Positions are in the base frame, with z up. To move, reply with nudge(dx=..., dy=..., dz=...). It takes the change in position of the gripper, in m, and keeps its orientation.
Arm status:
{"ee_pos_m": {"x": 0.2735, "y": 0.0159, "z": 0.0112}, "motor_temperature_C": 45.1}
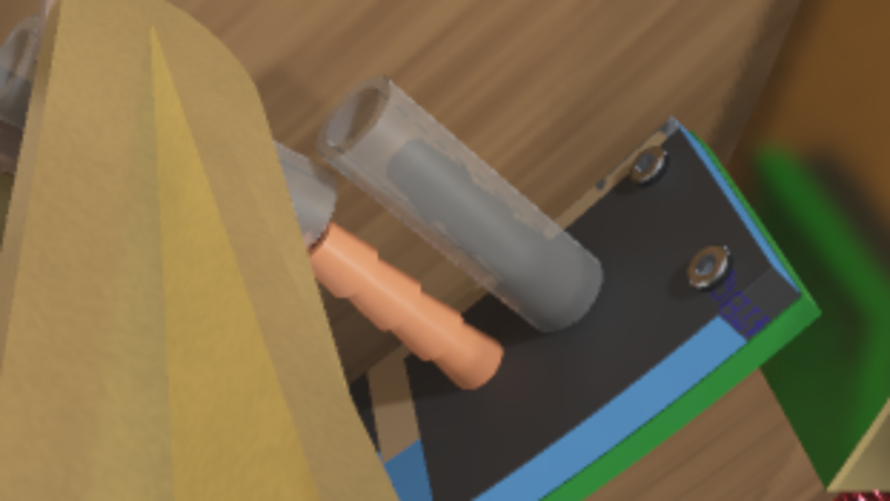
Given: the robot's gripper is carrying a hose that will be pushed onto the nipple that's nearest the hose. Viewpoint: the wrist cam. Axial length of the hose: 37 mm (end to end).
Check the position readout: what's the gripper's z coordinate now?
0.0112
